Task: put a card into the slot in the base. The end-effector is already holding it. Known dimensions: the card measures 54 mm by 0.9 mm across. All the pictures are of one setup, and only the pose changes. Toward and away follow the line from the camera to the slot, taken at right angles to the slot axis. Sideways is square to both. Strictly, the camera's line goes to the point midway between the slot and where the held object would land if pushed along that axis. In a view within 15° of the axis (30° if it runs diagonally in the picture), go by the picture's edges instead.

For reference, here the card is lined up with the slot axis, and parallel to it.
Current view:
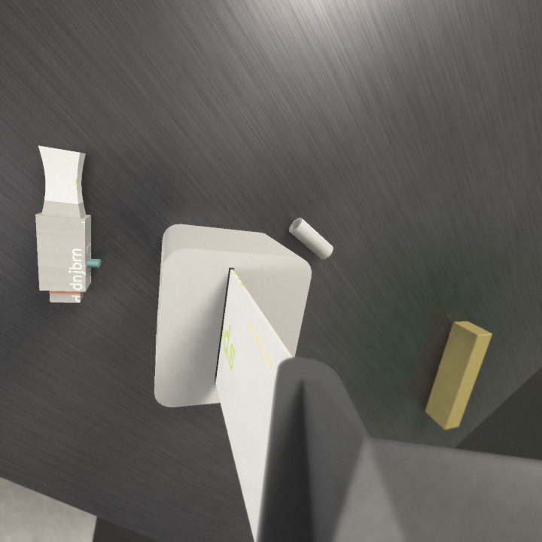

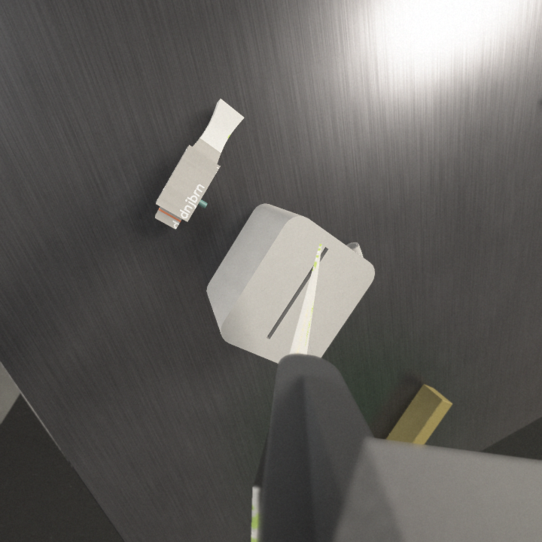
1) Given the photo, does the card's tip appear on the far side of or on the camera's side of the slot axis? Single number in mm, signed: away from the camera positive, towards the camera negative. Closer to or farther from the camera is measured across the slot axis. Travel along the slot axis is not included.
-8.2

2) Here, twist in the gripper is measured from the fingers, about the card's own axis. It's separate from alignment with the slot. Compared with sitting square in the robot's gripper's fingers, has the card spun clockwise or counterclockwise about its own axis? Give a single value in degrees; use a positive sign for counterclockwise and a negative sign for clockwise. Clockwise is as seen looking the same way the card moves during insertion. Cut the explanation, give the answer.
+4

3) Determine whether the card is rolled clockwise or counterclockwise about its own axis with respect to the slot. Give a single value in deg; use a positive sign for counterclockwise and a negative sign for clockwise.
+32

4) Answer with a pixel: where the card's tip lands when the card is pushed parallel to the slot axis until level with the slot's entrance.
[289, 281]

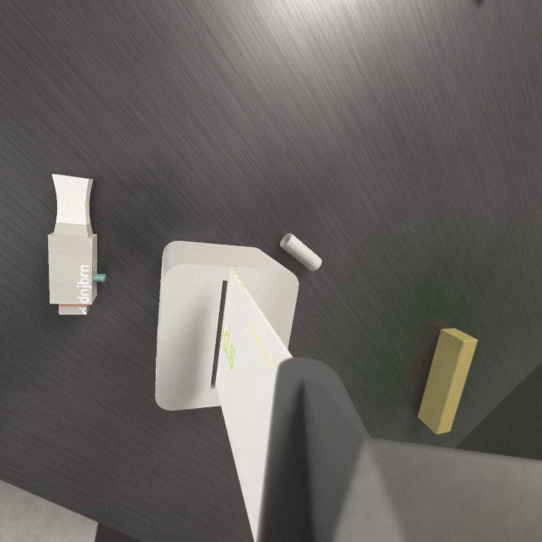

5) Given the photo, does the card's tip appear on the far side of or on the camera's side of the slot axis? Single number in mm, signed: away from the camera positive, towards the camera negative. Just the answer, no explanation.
-8.6

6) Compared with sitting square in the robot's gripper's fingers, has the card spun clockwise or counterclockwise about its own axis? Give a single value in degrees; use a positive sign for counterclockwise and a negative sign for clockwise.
0

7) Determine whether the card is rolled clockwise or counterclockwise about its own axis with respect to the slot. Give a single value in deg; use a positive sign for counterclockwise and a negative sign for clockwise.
0

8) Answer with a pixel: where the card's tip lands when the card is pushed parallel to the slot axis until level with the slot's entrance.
[219, 319]
